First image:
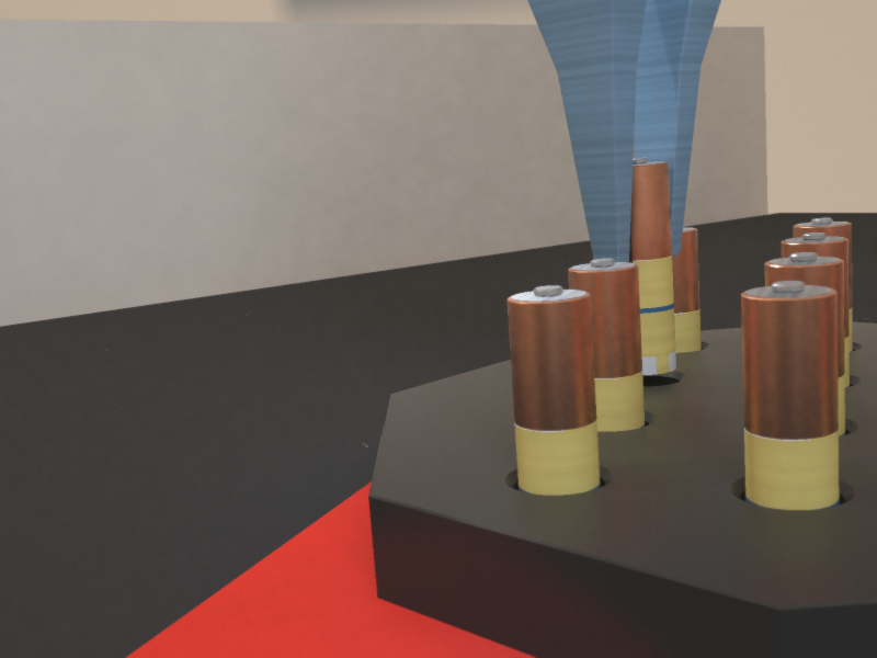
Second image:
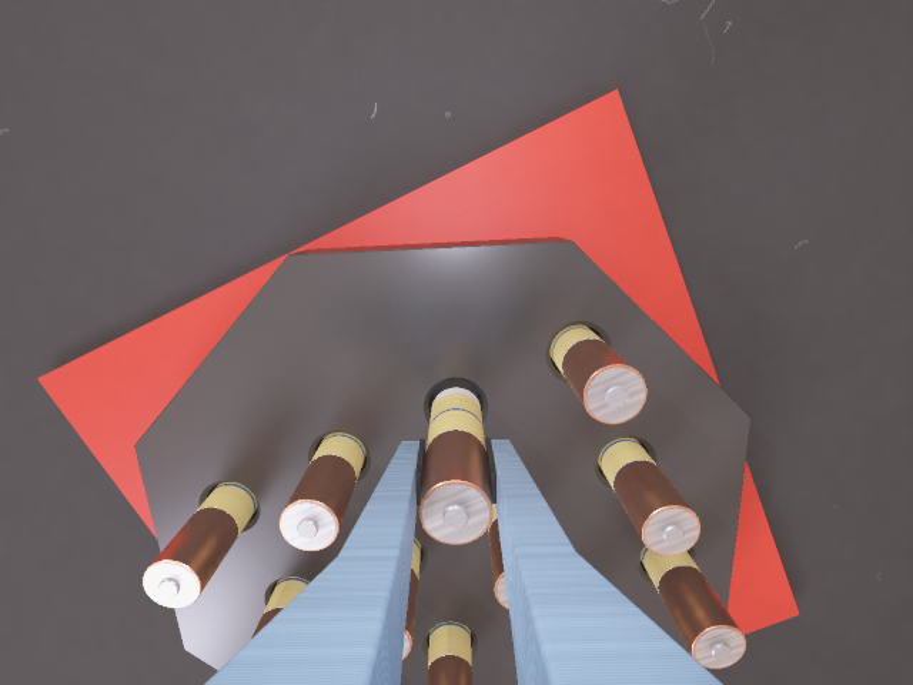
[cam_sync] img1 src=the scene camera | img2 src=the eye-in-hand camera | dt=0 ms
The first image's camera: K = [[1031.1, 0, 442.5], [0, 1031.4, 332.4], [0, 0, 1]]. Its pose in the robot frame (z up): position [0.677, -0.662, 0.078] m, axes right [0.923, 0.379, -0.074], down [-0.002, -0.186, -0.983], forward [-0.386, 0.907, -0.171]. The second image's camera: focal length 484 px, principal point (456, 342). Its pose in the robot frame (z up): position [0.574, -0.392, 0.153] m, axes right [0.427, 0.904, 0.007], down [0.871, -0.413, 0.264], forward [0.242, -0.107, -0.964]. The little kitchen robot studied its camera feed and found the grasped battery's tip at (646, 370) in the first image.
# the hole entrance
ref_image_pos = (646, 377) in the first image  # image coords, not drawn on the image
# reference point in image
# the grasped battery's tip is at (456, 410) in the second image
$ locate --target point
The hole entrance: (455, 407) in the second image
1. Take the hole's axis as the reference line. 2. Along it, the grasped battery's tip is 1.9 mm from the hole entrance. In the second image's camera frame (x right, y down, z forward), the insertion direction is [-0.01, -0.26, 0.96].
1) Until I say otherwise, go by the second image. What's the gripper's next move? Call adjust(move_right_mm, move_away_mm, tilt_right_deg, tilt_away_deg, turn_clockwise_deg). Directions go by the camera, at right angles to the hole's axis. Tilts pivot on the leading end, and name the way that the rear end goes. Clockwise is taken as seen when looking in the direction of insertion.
adjust(-0.1, 0.1, 0, 0, 0)
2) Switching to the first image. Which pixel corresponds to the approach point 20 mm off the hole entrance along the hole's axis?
(643, 296)
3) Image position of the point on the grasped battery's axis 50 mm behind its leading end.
(637, 163)
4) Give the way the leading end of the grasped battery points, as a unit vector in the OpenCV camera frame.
[0.08, 0.98, 0.18]
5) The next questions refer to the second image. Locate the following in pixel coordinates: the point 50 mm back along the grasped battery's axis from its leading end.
(455, 514)
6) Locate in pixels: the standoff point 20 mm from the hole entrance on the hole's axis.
(456, 438)
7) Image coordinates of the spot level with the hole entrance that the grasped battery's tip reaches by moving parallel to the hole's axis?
(456, 407)
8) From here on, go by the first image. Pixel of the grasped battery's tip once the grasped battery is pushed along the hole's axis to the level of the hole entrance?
(647, 377)
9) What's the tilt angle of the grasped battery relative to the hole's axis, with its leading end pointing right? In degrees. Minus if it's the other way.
0
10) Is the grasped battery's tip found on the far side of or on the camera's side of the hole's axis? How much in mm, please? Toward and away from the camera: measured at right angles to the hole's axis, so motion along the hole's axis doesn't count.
0 mm
